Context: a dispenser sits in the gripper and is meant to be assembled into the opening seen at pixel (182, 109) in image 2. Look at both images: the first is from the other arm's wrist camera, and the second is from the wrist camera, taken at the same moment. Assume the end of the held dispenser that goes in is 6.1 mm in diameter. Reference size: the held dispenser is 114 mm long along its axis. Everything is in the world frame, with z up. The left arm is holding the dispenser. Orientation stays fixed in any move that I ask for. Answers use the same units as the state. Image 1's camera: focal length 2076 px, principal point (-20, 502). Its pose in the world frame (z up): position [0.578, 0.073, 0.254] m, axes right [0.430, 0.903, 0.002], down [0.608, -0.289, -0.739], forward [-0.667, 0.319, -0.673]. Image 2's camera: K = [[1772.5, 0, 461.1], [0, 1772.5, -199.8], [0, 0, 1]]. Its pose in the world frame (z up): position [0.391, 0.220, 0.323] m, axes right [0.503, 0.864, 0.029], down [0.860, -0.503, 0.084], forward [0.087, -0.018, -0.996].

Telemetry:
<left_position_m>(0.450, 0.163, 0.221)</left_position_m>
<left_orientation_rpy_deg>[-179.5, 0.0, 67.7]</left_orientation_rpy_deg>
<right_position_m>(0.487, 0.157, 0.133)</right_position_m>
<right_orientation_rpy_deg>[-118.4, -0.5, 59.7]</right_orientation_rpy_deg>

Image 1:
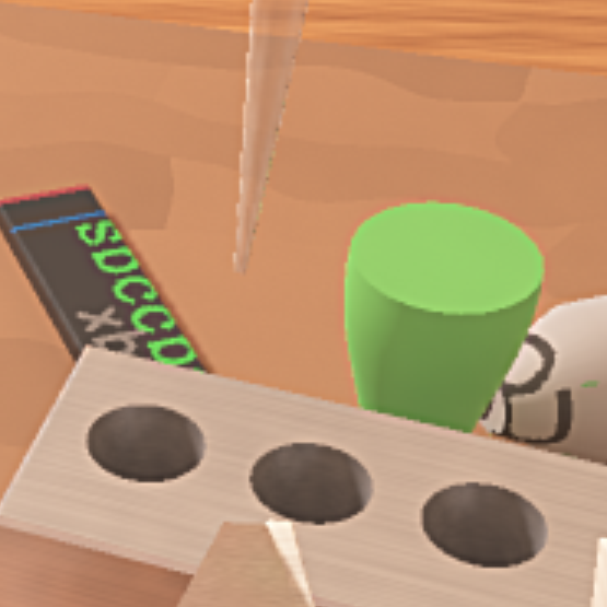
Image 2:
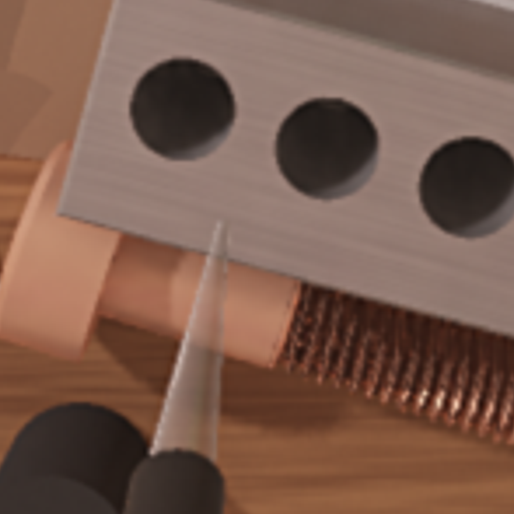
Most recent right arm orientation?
[-118.4, -0.5, 59.7]
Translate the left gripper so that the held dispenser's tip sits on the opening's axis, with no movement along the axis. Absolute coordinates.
(0.441, 0.159, 0.221)
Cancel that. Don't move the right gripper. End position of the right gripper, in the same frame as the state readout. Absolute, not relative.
(0.487, 0.157, 0.133)
